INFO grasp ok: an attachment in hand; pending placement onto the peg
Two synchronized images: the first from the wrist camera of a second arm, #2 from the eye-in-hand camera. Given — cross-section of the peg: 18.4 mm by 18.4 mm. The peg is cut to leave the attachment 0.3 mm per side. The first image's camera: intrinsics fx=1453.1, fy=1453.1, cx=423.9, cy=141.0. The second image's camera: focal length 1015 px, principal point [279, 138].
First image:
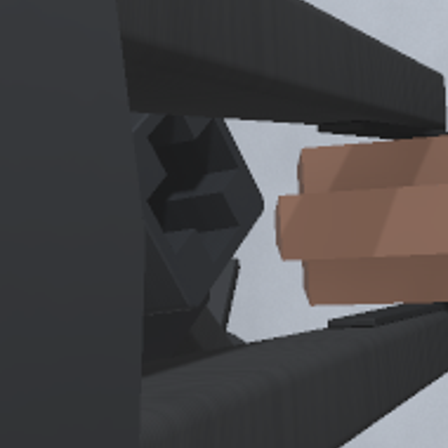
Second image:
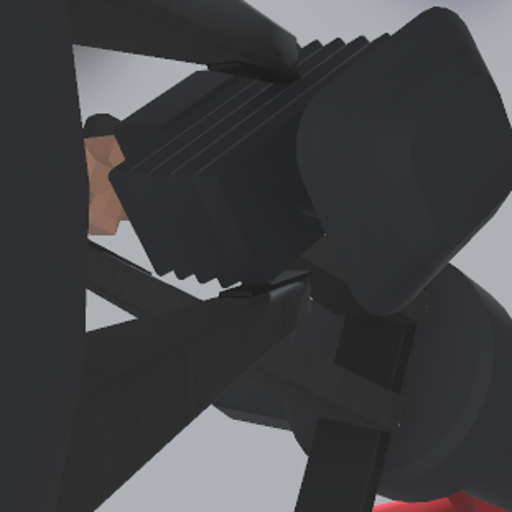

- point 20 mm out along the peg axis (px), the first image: [171, 234]
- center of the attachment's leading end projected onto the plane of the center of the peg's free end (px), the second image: [131, 155]
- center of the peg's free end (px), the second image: [122, 184]
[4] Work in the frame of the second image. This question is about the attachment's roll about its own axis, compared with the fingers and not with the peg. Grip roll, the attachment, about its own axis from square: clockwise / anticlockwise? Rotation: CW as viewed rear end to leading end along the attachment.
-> anticlockwise
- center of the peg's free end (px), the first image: [307, 226]
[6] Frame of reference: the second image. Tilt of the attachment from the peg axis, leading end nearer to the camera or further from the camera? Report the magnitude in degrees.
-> further, 2 deg
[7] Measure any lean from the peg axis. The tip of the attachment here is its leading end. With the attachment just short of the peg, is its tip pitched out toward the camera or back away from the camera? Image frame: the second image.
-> Back away from the camera
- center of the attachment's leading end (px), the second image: [182, 151]
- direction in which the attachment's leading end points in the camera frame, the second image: [-0.66, -0.01, 0.75]
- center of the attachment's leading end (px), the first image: [195, 183]
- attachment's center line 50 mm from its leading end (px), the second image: [379, 156]
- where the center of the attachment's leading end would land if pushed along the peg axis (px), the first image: [305, 175]
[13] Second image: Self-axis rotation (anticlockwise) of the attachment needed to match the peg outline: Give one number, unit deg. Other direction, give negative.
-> 34
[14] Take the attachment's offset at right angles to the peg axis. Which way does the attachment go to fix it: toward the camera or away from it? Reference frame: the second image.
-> Toward the camera, 2.8 mm.
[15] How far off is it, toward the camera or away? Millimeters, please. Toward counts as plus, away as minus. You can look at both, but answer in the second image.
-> -2.8 mm
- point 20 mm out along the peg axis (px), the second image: [185, 181]
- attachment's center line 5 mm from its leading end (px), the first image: [163, 189]
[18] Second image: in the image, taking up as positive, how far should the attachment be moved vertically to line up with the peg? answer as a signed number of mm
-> -5.5 mm
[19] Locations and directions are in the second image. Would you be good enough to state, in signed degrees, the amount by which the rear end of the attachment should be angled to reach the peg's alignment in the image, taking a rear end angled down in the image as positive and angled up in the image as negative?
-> -4°
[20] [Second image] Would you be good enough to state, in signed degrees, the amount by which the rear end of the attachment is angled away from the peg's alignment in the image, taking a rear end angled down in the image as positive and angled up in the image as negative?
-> +4°
